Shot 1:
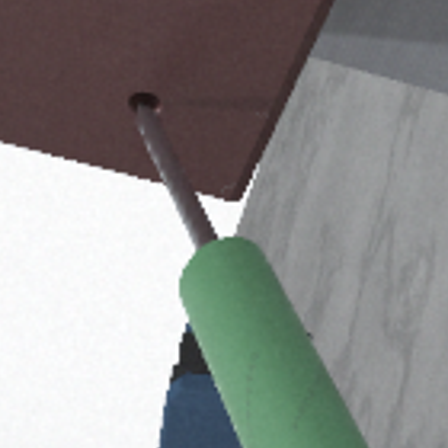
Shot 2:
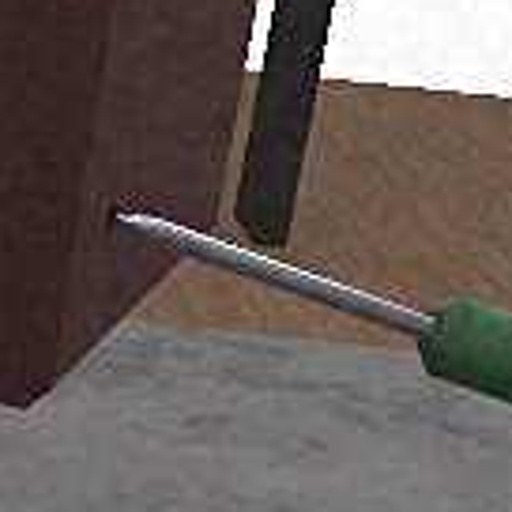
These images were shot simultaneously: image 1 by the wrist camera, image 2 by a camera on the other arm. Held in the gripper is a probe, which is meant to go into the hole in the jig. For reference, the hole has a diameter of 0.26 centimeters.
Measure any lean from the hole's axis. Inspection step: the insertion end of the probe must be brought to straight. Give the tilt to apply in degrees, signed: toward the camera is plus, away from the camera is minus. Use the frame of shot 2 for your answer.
-32°
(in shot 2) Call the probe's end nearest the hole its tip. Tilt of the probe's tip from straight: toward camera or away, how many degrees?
Toward, 32°
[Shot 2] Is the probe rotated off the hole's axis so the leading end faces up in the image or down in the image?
Up
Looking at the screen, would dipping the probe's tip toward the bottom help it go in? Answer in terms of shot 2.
Yes
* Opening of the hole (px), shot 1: x=145, y=103
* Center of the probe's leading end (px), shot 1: x=140, y=104
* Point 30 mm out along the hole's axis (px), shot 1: x=65, y=430
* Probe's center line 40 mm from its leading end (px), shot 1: x=267, y=370
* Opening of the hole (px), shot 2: x=111, y=221
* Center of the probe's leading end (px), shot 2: x=115, y=216
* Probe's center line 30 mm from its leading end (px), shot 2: x=460, y=341
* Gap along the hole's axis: 0.2 mm
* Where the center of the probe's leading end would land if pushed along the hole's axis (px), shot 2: x=112, y=216
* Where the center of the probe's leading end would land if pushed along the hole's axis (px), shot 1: x=140, y=102
